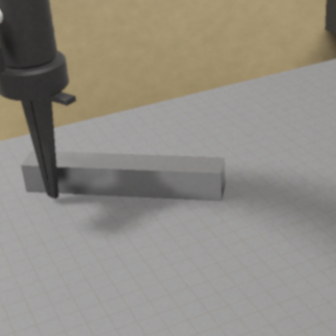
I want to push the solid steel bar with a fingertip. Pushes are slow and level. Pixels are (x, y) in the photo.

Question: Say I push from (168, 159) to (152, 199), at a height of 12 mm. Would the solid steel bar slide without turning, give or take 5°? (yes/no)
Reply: no
